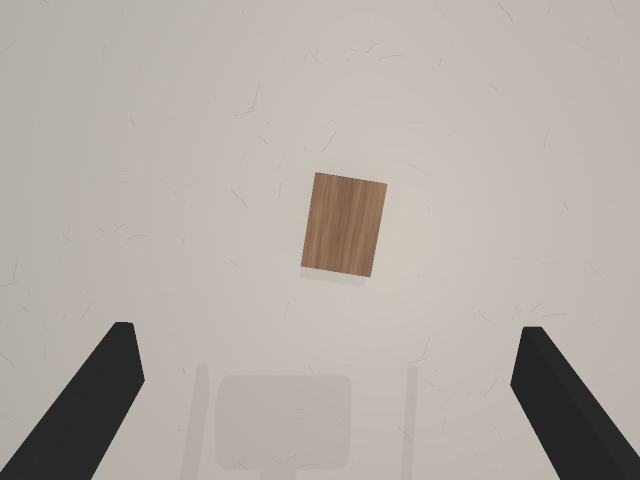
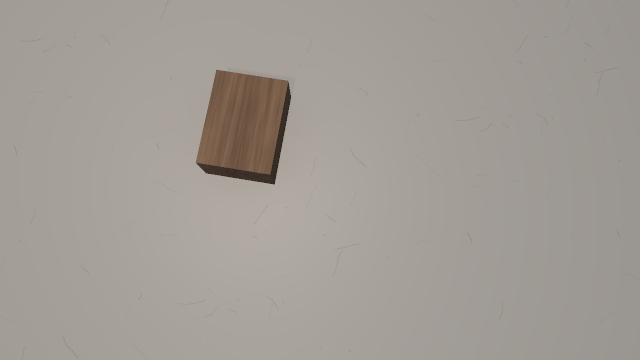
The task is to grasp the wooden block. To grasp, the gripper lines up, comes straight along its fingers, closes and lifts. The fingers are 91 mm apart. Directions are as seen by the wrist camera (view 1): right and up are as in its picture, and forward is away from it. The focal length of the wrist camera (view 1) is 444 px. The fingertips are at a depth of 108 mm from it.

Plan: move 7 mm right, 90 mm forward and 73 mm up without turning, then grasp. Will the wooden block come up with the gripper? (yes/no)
no
